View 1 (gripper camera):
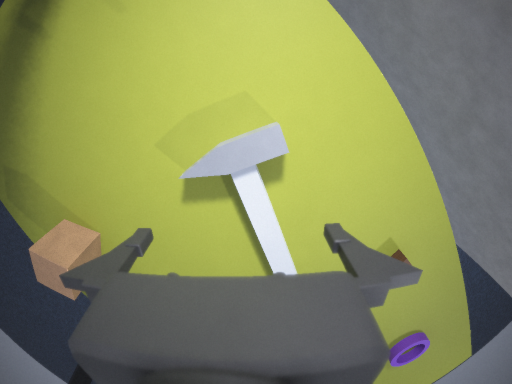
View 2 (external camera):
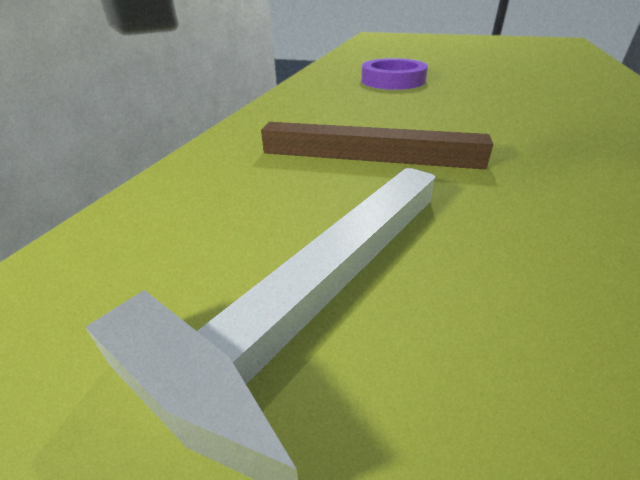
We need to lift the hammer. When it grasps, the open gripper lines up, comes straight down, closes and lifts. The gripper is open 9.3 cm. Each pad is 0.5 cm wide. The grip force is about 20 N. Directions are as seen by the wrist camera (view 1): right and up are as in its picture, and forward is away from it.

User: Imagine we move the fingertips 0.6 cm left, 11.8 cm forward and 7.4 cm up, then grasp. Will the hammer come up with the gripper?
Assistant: No.

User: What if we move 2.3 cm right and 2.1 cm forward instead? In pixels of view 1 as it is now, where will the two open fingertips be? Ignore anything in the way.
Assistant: (200, 229) and (349, 223)

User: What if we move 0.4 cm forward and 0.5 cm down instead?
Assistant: (156, 241) and (322, 237)

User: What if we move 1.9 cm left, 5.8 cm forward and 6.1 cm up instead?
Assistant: (161, 143) and (278, 138)

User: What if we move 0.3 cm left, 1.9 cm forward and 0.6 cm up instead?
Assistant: (160, 219) and (310, 215)

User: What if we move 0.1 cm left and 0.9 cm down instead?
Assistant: (152, 248) and (322, 245)

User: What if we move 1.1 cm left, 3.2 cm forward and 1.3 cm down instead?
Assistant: (157, 243) and (293, 241)

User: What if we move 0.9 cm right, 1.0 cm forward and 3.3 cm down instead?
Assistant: (176, 284) and (331, 279)

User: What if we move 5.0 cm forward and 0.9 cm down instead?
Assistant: (179, 234) and (305, 231)
